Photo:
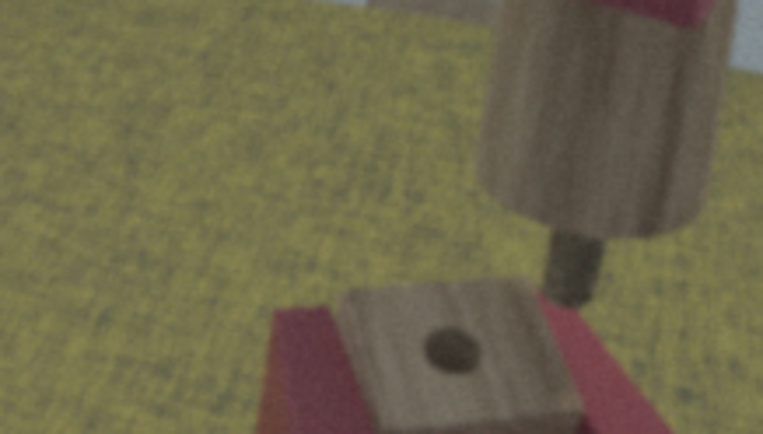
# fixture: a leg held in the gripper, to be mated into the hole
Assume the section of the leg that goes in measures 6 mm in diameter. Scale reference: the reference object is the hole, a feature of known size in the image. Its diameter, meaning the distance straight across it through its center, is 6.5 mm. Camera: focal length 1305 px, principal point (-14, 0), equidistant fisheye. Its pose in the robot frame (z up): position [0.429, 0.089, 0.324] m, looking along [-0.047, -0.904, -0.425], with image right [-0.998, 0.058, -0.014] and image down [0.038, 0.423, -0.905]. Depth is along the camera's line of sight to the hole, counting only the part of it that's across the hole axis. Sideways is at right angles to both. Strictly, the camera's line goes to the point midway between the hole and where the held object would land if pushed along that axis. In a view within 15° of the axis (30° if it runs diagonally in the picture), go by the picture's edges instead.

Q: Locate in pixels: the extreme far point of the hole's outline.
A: (462, 330)
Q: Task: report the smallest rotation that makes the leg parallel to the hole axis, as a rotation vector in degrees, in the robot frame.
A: [-13, -1, 0]
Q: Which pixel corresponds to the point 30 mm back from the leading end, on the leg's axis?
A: (617, 22)
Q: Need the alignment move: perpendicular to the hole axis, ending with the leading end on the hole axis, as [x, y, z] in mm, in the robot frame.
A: [11.7, 0.9, -0.1]
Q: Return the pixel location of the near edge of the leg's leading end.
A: (560, 308)
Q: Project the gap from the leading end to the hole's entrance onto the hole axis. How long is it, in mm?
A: 6 mm
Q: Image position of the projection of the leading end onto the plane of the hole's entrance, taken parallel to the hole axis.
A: (550, 331)
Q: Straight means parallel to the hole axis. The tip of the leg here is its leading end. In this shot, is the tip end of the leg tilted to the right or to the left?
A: It's tilted to the right.
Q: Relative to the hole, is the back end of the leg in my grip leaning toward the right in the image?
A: No
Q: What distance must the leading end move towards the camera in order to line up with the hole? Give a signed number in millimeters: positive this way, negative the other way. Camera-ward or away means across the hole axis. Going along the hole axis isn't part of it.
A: 8
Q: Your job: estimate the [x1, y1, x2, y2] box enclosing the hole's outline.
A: [423, 327, 483, 375]
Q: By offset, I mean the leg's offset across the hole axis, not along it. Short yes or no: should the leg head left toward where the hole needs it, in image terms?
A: Yes
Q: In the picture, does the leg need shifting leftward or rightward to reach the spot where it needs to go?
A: It needs shifting leftward.
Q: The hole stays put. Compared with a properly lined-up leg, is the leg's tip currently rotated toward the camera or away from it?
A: The tip is rotated 11° toward the camera.
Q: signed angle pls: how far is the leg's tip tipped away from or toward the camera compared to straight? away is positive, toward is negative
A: -11°
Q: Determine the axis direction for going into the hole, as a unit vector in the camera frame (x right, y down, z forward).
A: [0.00, 0.82, 0.57]
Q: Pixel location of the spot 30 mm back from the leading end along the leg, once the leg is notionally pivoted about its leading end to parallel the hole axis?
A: (654, 60)
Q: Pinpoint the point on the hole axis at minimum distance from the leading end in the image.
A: (466, 313)
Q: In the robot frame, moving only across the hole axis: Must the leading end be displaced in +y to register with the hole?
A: Yes
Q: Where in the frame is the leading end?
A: (566, 294)
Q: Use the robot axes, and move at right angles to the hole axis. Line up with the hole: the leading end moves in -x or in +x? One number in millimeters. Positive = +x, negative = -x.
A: 12
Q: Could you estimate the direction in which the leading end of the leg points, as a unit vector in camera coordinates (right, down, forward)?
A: [0.03, 0.93, 0.36]
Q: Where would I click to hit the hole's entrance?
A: (453, 351)
